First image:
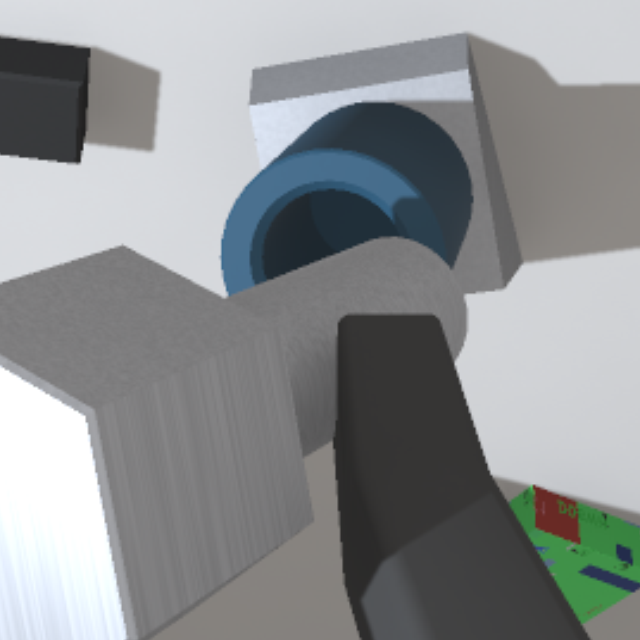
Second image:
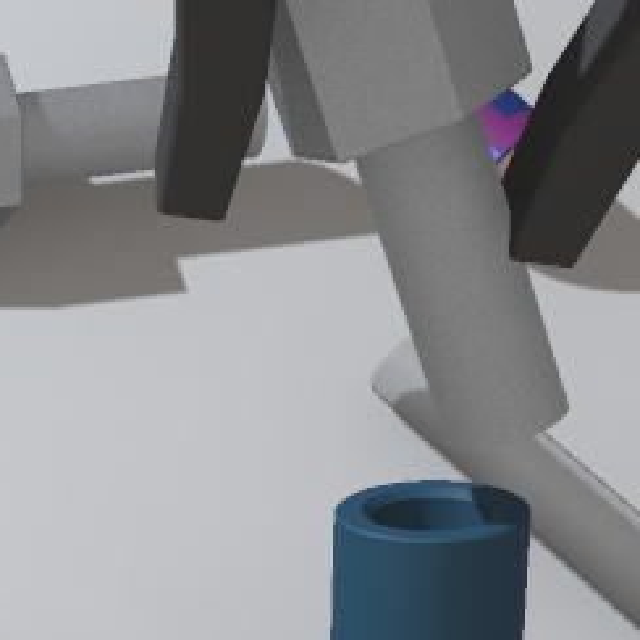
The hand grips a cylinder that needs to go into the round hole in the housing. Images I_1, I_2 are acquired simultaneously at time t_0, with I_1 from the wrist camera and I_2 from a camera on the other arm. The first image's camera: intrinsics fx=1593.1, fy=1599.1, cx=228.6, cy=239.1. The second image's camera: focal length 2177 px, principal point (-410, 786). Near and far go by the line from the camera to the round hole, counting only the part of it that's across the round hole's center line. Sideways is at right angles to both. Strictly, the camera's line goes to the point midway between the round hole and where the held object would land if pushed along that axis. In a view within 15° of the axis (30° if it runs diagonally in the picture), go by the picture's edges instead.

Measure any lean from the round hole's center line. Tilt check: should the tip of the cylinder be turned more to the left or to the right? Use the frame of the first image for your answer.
left
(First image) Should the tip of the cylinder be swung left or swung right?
It should be swung left.
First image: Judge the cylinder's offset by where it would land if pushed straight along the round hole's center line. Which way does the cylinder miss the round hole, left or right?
right
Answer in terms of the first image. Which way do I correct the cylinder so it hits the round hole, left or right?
left
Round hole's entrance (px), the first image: (331, 262)
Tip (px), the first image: (397, 312)
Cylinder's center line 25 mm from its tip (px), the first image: (280, 369)
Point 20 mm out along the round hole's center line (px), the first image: (298, 310)
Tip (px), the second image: (507, 424)
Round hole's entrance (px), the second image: (431, 508)
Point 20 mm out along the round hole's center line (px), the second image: (437, 371)
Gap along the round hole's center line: 12.1 mm
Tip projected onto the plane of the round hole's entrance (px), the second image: (502, 507)
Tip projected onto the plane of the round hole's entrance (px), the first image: (410, 283)
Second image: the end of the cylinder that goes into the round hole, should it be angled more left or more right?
left
